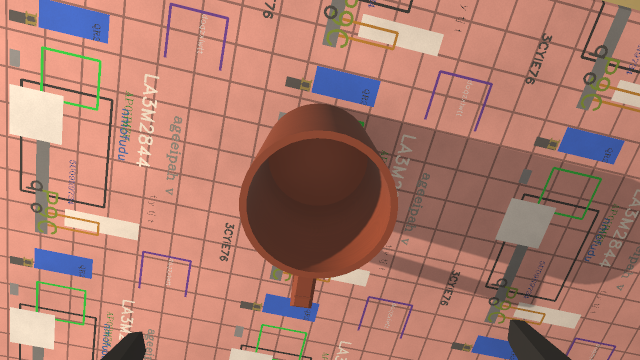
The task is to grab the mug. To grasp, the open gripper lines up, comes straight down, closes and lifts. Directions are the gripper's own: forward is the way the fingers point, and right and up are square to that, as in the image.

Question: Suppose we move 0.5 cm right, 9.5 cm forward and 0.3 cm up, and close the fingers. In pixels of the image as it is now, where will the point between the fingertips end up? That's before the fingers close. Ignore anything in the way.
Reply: (331, 205)

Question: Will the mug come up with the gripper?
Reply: Yes

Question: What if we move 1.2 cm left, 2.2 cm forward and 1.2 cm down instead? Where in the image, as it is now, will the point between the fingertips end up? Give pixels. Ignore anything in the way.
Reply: (292, 322)

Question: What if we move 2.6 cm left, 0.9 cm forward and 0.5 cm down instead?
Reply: (244, 332)

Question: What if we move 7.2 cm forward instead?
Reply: (322, 230)
